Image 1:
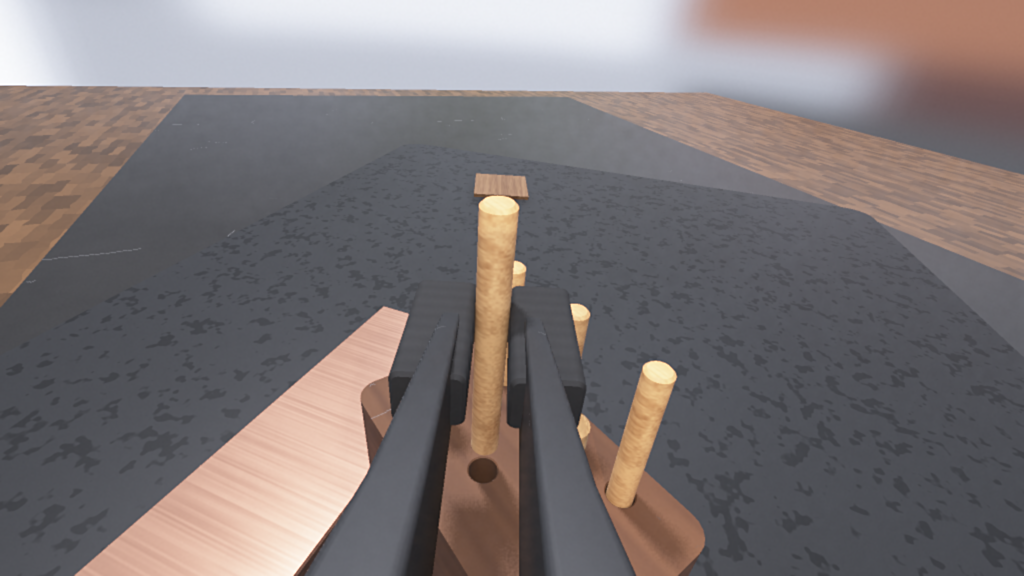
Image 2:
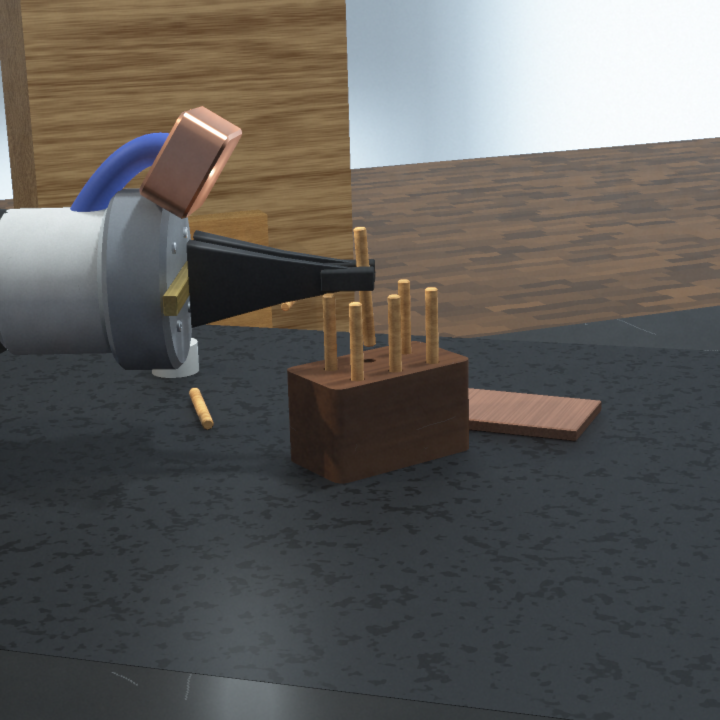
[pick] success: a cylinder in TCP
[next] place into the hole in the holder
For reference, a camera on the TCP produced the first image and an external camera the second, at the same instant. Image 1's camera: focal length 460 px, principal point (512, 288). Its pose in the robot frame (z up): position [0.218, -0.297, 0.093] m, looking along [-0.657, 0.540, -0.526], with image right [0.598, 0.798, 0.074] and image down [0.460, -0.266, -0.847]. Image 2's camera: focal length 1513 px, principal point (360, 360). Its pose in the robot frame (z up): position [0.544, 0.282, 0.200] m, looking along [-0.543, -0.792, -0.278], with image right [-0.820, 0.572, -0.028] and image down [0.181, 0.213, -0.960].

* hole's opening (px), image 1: (483, 469)
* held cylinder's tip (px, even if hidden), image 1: (484, 445)
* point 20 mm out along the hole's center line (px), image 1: (487, 402)
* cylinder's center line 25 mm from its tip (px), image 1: (489, 356)
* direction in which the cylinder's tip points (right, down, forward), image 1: [-0.07, 0.82, 0.57]
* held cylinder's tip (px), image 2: (369, 345)
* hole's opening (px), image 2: (368, 360)
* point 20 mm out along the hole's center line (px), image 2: (367, 317)
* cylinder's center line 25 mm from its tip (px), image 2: (365, 291)
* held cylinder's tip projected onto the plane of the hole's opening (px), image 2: (370, 360)
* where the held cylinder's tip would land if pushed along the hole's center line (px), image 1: (483, 467)
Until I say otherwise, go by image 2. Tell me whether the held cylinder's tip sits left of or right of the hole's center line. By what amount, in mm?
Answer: right, 1 mm
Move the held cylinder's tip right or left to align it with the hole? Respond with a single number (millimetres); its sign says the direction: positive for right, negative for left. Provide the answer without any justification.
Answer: -1
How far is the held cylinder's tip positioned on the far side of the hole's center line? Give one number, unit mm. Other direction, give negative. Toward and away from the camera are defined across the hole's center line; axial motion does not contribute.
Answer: 0
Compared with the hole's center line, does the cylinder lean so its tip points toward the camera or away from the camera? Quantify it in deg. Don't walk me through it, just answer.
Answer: 0°
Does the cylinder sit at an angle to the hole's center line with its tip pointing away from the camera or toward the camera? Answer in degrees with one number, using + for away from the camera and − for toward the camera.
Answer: 0
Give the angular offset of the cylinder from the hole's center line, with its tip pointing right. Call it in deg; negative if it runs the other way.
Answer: 3
